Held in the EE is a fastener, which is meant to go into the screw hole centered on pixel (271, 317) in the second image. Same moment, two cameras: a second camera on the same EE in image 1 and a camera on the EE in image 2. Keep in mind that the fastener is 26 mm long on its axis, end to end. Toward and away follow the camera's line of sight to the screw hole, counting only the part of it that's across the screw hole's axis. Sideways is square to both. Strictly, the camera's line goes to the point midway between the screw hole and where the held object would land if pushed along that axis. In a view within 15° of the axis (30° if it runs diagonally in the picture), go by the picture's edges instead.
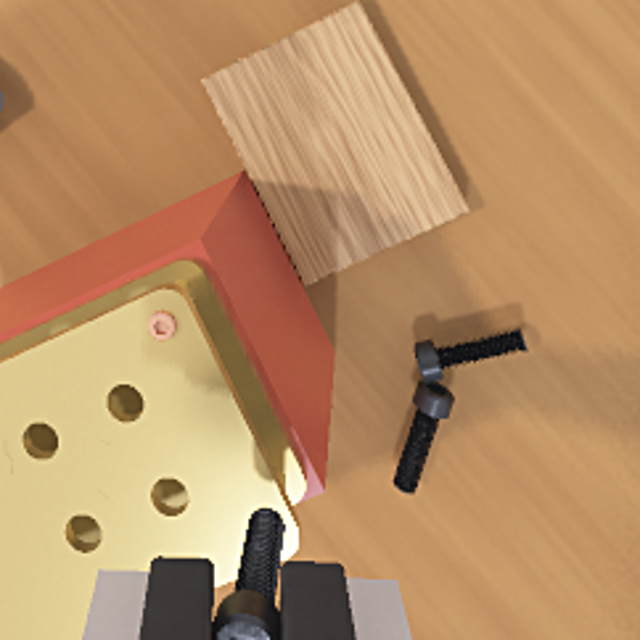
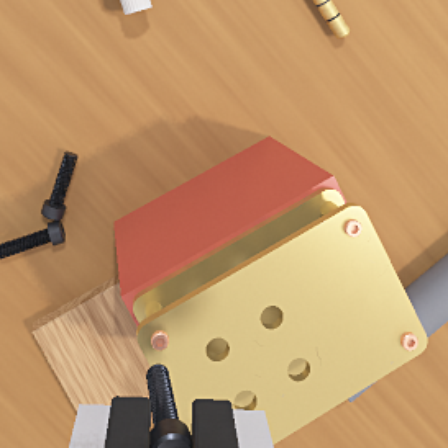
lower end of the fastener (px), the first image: x=267, y=524
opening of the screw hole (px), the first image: x=83, y=533
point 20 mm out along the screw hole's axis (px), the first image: x=38, y=621
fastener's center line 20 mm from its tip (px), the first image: x=250, y=620
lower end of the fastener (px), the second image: x=157, y=374
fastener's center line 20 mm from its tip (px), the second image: x=168, y=436
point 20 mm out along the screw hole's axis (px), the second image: x=300, y=364
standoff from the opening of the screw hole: 6.4 mm
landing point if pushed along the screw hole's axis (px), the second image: x=154, y=358
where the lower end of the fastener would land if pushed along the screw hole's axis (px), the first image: x=271, y=500
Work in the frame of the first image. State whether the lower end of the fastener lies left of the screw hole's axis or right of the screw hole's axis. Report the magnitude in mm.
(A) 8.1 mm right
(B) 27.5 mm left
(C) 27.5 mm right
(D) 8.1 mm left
C
